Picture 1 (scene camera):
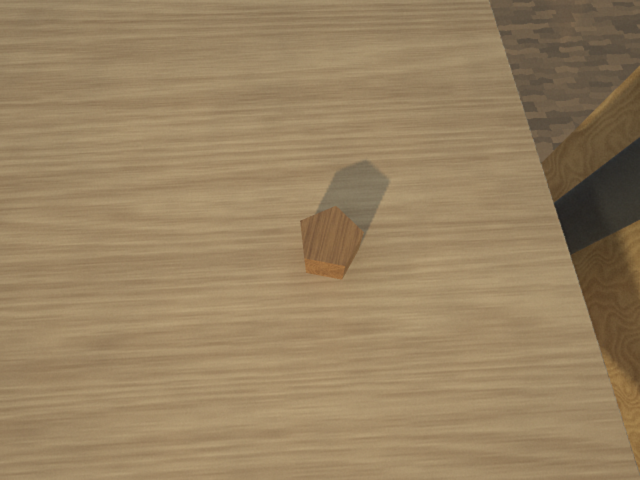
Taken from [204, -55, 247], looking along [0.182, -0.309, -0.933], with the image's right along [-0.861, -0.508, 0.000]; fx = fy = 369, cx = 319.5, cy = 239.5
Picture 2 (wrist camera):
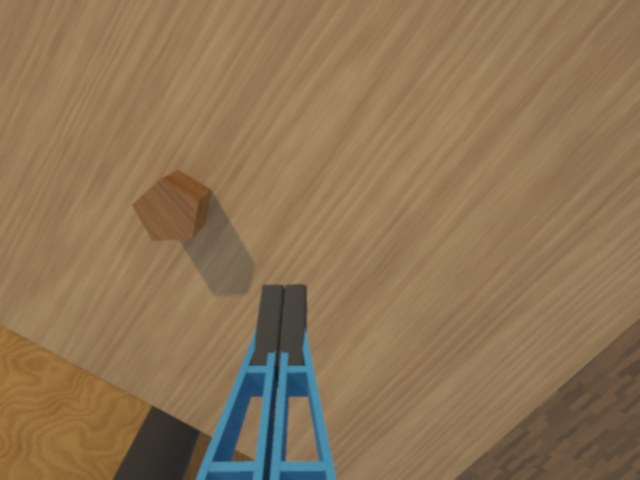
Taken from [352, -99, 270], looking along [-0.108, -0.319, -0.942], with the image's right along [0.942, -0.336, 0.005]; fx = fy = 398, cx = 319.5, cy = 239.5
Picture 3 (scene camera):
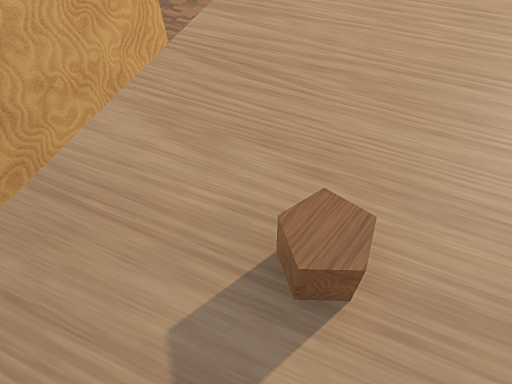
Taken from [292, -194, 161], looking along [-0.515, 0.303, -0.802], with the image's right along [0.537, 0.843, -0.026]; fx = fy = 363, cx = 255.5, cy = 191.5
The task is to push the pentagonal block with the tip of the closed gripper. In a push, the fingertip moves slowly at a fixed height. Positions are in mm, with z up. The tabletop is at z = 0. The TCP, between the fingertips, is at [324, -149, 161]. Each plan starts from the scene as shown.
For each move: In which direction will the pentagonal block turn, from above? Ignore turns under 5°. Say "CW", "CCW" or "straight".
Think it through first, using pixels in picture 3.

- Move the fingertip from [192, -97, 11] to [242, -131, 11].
Center of mass: [323, 248]
Path: [314, 155] to [322, 252]
The line of the push goes through the center of mass.
That leaves almost no lever to turn it.
Answer: straight

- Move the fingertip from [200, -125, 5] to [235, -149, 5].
Center of mass: [323, 248]
Path: [280, 192] to [280, 267]
Looking along the push, its line passes 18 mm right of the center of mass.
Pushing on the right turns it counterclockwise.
Answer: CCW

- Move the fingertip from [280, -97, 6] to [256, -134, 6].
Center of mass: [323, 248]
Path: [436, 285] to [336, 286]
Looking along the push, its line passes 13 mm left of the center of mass.
Pushing on the left turns it clockwise.
Answer: CW

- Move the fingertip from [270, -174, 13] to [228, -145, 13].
Center of mass: [323, 248]
Path: [279, 363] to [279, 243]
Looking along the push, its line passes 19 mm left of the center of mass.
Pushing on the left turns it clockwise.
Answer: CW

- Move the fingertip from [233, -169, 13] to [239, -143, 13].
Center of mass: [323, 248]
Path: [240, 277] to [296, 258]
Looking along the push, its line passes 1 mm left of the center of mass.
That leaves almost no lever to turn it.
Answer: straight
